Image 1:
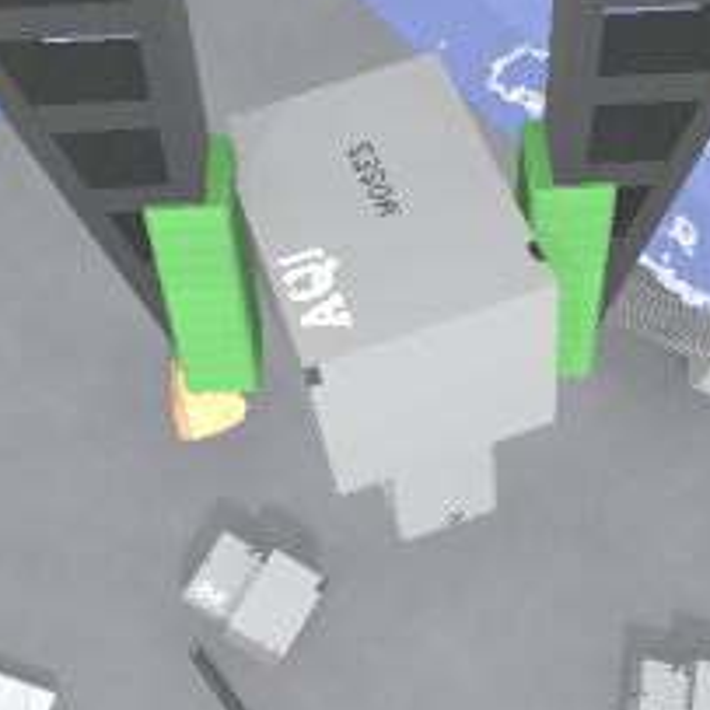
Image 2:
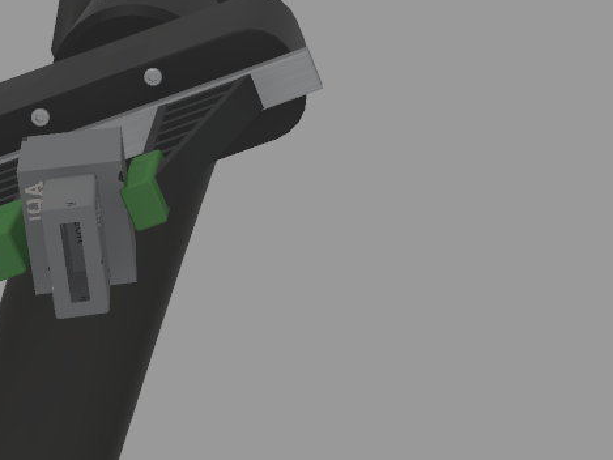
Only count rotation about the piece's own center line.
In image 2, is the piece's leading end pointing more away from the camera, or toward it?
Toward
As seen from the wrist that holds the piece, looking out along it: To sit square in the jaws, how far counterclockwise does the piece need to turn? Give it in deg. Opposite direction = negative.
-16
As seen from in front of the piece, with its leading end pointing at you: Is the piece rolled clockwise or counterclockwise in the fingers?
Clockwise
